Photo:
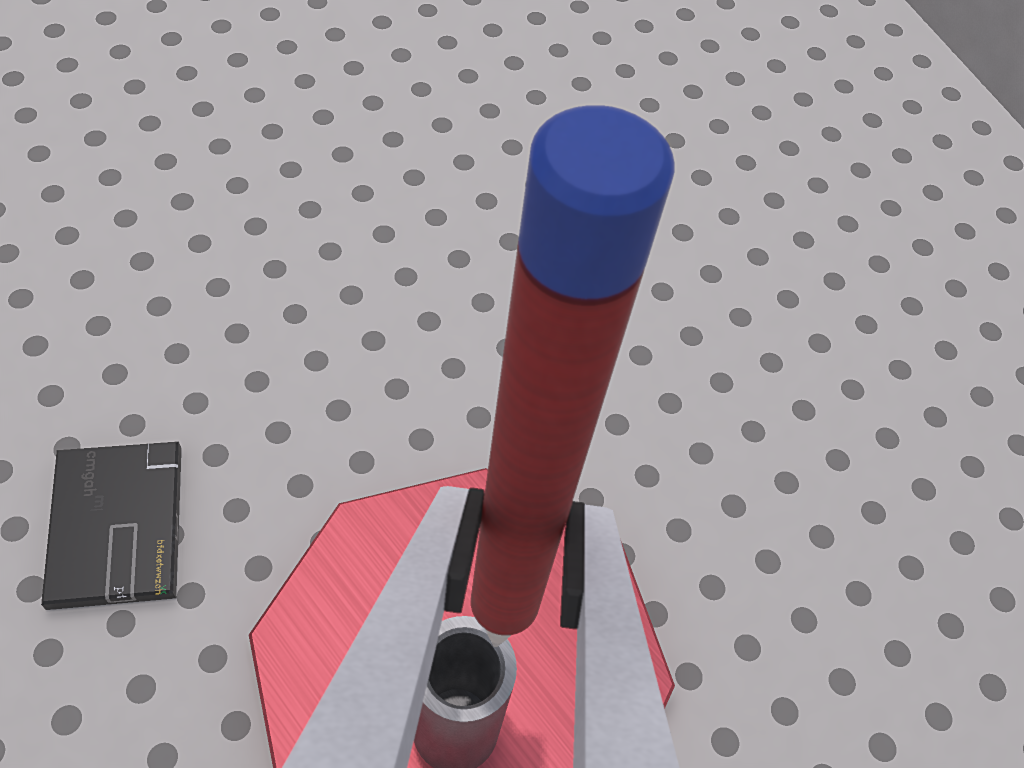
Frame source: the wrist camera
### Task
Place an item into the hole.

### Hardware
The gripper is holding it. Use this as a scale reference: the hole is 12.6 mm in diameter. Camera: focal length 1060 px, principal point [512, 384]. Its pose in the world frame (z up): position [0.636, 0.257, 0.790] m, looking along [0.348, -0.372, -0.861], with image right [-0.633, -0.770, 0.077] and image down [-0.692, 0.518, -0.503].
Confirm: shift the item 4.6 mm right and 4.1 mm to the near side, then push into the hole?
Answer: Not yet. That move goes the wrong way. Shift the item 4.6 mm left and 4.1 mm to the near side. Then push it straight in.
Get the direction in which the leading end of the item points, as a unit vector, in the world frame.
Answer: [0.00, 0.00, -1.00]
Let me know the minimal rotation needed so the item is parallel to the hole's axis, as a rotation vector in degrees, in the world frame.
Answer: [0, 0, 0]
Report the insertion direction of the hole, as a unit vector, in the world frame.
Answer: [0.00, 0.00, -1.00]
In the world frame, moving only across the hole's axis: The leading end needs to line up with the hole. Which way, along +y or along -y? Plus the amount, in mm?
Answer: 6.1 mm +y
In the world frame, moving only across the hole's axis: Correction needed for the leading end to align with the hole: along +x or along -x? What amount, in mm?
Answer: 0.8 mm +x
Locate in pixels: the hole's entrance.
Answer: [464, 667]
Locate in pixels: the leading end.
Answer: [495, 644]
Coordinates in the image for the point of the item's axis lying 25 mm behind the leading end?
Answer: [506, 595]
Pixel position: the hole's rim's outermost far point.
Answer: [470, 631]
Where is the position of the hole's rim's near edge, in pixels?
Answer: [457, 704]
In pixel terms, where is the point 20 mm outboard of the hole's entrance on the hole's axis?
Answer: [469, 632]
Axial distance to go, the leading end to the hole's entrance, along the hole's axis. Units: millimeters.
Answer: 3.0 mm
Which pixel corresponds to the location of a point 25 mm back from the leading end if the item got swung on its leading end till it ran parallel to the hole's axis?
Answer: [506, 595]
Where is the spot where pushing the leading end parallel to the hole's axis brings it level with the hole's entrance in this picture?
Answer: [494, 649]
